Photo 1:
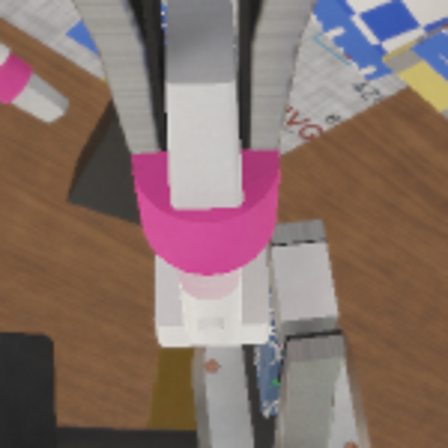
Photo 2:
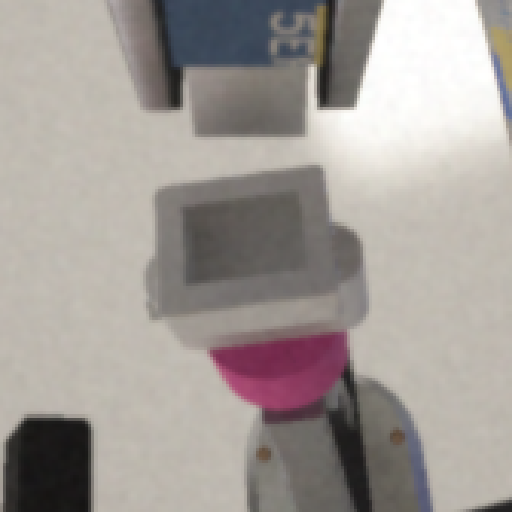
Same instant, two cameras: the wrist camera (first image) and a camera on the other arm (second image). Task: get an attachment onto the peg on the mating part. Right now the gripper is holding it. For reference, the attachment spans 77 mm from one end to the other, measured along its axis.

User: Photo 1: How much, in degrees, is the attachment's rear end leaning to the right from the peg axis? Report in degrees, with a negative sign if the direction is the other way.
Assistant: -1
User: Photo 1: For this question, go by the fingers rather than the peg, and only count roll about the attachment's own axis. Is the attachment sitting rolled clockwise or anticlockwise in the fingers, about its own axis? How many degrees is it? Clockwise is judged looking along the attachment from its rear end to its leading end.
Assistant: 0 deg
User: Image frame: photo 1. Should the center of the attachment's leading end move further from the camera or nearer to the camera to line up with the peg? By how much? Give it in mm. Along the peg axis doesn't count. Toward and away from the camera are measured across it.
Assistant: 5.1 mm further
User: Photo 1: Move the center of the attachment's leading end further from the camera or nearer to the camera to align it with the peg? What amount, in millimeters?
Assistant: 5.1 mm further
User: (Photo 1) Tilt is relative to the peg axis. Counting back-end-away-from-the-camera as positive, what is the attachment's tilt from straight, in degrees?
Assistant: 8 degrees
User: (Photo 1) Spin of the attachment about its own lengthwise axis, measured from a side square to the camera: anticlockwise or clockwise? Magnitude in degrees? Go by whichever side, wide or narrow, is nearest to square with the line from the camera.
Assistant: 2 deg clockwise
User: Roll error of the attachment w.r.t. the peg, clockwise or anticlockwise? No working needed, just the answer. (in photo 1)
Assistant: clockwise
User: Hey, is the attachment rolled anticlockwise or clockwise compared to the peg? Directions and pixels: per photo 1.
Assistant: clockwise
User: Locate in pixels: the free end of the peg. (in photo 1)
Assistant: [304, 280]
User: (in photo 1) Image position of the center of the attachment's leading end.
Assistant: [213, 285]
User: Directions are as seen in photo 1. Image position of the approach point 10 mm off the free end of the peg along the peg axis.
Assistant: [307, 264]
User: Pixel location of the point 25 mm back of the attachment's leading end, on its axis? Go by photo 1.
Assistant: [209, 225]
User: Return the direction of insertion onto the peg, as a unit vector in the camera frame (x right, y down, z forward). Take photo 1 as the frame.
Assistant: [0.00, 0.46, 0.89]
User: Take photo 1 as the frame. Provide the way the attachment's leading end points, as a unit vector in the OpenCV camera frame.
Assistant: [0.00, 0.57, 0.82]
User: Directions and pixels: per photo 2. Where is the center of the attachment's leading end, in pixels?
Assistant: [242, 236]
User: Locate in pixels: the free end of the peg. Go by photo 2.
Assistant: [250, 104]
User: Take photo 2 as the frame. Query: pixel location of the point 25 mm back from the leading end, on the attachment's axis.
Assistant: [265, 300]
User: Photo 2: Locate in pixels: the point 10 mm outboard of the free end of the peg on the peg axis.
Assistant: [251, 138]
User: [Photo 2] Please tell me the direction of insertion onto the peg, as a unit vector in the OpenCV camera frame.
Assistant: [0.00, -0.56, -0.83]
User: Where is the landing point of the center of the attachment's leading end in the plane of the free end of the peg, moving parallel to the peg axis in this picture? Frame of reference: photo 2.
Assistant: [241, 215]
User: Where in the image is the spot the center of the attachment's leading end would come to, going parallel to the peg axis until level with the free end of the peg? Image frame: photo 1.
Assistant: [213, 295]
